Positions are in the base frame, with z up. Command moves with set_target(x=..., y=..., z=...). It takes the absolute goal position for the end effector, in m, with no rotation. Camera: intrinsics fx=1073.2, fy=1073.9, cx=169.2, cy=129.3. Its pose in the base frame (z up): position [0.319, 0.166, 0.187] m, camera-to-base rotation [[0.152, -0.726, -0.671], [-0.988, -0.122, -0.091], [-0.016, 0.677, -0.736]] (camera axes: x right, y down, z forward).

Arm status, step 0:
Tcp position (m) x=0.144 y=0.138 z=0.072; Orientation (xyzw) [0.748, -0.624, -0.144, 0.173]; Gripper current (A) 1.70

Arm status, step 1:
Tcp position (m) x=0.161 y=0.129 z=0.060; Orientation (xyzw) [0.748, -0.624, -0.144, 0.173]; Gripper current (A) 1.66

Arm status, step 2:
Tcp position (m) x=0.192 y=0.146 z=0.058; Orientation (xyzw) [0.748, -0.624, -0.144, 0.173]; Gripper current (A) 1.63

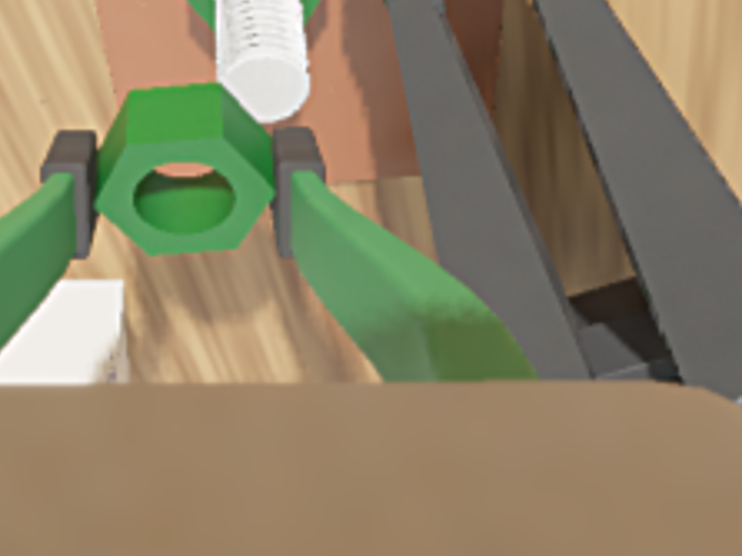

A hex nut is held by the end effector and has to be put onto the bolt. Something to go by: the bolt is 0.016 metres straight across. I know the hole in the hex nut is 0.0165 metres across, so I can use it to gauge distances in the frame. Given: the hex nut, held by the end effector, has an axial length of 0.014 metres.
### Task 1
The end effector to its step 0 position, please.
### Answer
set_target(x=0.144, y=0.138, z=0.072)
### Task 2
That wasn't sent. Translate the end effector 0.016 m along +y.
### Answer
set_target(x=0.192, y=0.162, z=0.058)
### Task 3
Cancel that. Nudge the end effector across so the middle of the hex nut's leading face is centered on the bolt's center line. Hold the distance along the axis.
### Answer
set_target(x=0.199, y=0.133, z=0.058)
